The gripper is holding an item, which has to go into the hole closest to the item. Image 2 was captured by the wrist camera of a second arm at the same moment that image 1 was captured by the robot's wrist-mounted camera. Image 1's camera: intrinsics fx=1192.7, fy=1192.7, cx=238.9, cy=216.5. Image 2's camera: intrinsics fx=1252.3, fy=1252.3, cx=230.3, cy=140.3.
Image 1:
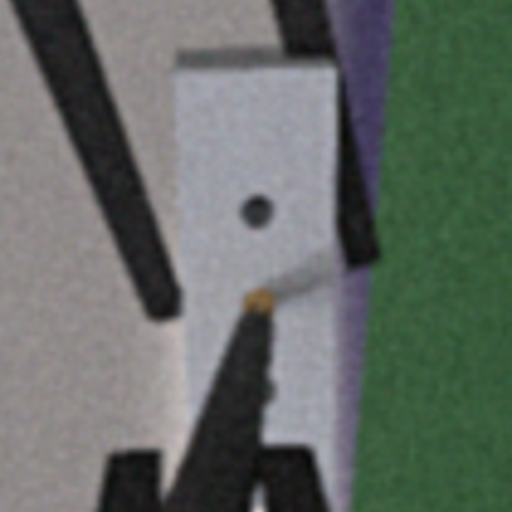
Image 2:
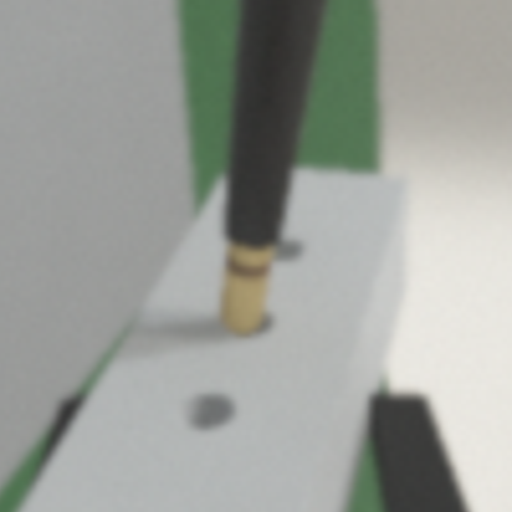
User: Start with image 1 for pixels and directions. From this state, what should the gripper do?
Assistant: Tilt the item's tail end 9 degrees right, pivoting on its tip. Shift the item 1 mm left and 1 mm away from the camera. Then push it straight in.

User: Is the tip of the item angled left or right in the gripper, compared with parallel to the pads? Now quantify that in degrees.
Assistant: 9 degrees right
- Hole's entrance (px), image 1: (260, 305)
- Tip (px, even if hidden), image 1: (262, 298)
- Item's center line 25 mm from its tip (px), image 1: (244, 368)
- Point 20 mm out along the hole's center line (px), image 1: (267, 361)
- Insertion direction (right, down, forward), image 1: [-0.04, -0.34, 0.94]
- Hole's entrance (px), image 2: (246, 321)
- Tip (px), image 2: (240, 324)
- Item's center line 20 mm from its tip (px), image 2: (261, 160)
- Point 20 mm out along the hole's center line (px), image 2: (239, 153)
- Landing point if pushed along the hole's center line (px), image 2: (240, 327)
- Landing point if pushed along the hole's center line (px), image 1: (262, 297)

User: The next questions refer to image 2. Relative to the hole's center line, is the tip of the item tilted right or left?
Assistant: Left
